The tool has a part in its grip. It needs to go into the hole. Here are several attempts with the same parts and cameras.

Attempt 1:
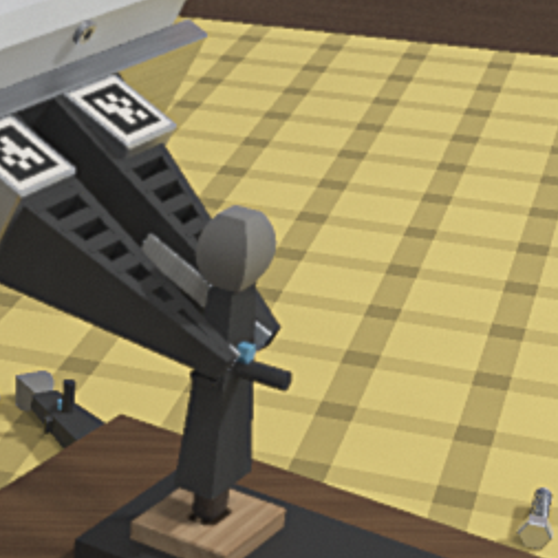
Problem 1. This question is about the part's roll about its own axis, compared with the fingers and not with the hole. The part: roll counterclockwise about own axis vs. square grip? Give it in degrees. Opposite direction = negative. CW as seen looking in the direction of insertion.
0
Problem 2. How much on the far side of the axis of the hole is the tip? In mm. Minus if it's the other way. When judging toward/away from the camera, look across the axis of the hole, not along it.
0
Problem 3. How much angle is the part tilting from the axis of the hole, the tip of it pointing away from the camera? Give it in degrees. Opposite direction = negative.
0
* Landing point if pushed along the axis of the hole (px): (209, 513)

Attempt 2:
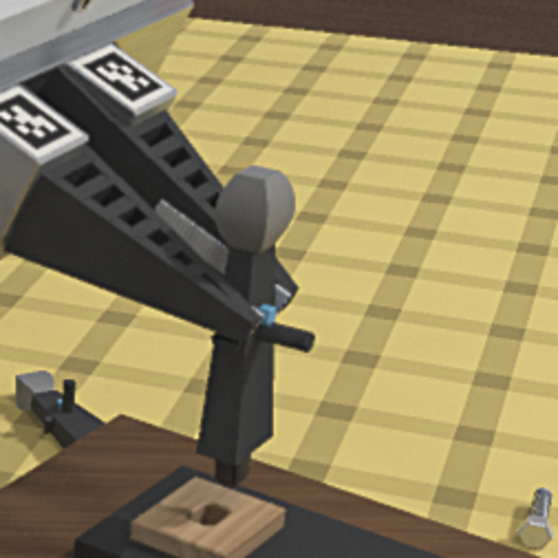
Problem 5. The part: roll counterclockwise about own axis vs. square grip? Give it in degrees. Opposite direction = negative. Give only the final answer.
-3
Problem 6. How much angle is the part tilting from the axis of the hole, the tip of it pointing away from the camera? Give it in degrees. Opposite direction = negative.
0
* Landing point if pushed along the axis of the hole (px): (228, 514)

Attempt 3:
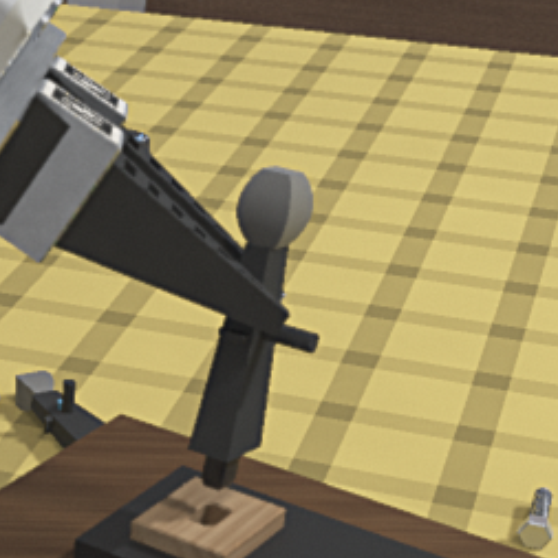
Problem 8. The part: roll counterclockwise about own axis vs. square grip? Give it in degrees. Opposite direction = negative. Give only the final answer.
-28
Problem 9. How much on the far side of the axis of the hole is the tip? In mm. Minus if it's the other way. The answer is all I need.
2
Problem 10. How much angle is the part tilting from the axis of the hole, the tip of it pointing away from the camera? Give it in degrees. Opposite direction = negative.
-9
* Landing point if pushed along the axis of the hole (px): (214, 510)

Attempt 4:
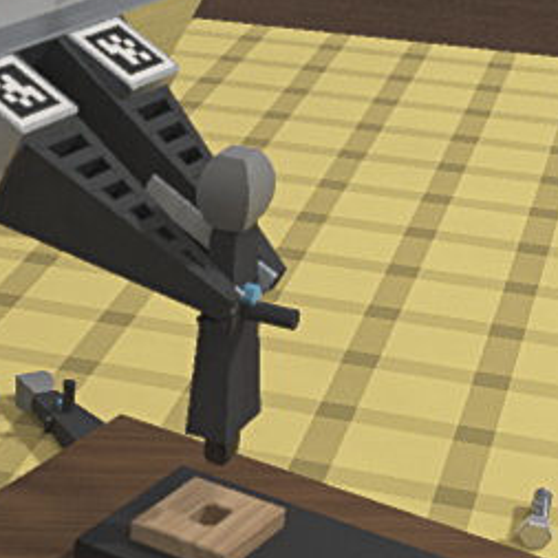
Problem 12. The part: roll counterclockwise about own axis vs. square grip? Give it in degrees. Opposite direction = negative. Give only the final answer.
4
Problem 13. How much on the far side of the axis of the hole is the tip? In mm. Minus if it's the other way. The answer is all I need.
2
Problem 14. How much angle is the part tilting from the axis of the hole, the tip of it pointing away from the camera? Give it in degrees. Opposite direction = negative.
2
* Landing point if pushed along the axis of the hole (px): (215, 509)

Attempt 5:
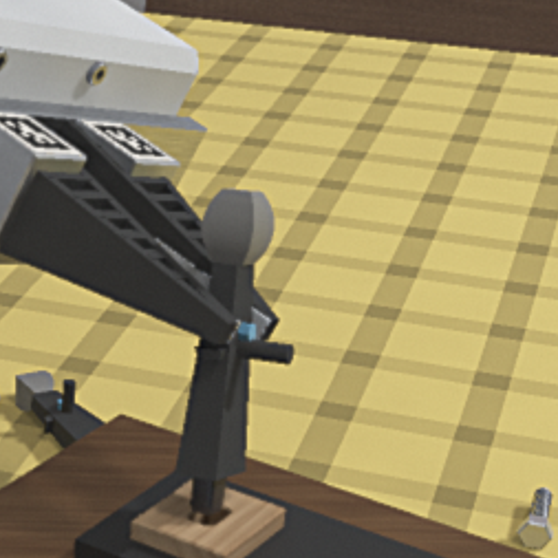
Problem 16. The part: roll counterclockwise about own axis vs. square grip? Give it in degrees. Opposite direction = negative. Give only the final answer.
7
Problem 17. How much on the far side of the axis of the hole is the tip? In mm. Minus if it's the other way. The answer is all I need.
-1
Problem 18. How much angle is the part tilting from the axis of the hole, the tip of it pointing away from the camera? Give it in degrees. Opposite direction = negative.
-18
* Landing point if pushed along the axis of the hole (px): (205, 516)

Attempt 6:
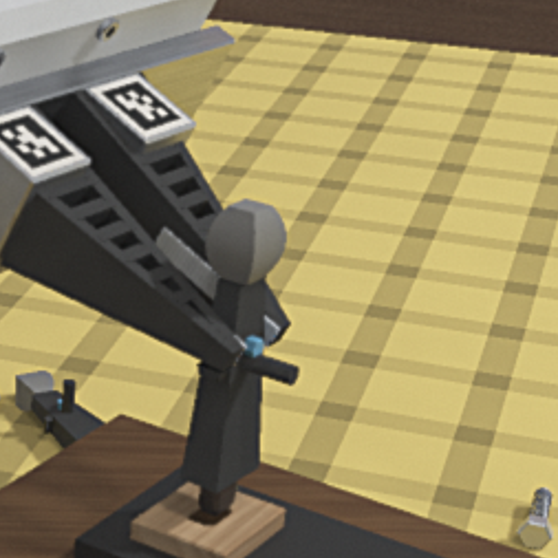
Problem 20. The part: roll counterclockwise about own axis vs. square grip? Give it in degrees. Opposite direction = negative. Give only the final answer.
0
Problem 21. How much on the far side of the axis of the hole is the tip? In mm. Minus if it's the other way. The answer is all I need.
2
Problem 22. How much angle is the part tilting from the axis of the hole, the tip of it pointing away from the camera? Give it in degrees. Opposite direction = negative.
-2
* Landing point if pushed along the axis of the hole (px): (215, 509)
